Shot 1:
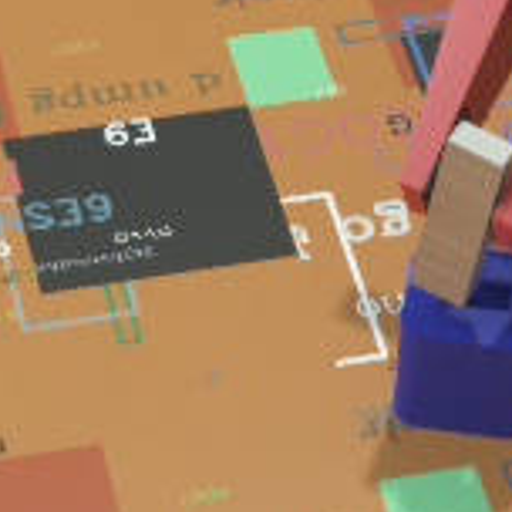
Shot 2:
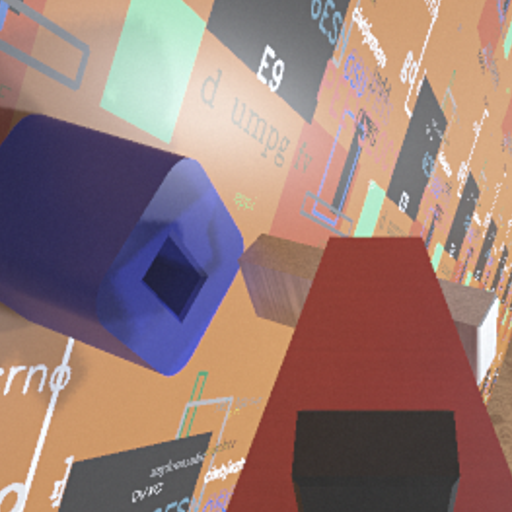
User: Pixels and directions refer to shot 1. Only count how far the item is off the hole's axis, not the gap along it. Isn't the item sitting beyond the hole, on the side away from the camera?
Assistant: No
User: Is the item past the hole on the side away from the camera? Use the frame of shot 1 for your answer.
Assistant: No
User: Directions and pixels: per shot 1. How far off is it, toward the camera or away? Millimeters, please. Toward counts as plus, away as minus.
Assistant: +8 mm
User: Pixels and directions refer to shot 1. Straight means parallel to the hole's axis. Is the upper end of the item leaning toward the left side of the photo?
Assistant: No
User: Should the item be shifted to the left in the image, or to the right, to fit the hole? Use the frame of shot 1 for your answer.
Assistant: It should be shifted to the right.
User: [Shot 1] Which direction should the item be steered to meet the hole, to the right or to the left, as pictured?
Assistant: It should be steered to the right.
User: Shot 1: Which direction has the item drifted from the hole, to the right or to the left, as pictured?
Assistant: It has drifted to the left.
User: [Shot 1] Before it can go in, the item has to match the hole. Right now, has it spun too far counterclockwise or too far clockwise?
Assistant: clockwise
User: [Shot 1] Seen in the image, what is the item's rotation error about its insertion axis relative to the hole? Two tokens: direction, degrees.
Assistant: clockwise 19
